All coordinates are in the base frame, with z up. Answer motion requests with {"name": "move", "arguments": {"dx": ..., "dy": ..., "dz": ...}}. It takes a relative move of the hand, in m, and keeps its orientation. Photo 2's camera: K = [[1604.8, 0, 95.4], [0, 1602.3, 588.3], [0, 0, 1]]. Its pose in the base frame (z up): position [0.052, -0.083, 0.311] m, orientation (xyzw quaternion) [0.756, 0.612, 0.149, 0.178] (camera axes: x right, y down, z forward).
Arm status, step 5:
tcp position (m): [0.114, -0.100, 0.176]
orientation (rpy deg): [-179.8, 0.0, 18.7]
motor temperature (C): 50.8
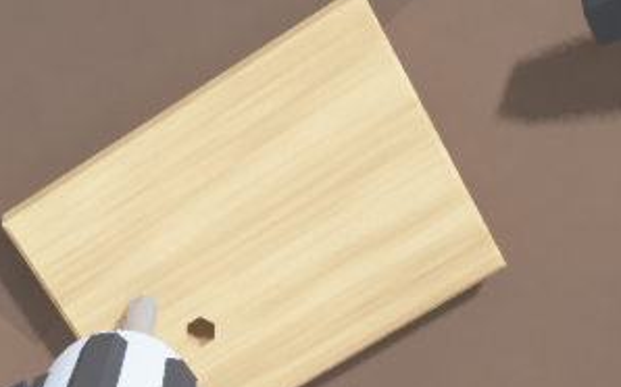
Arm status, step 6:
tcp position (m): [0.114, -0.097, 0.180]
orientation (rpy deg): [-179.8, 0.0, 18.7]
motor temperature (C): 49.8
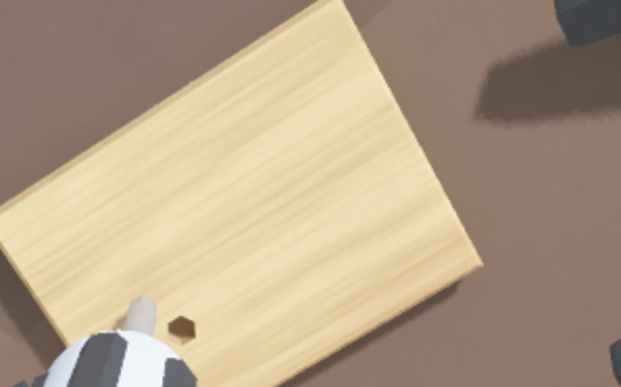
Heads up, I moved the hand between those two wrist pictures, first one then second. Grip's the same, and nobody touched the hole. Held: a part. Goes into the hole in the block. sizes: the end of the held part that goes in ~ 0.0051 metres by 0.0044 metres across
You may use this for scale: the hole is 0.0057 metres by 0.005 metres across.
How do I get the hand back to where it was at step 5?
{"name": "move", "arguments": {"dx": 0.000, "dy": -0.003, "dz": -0.004}}
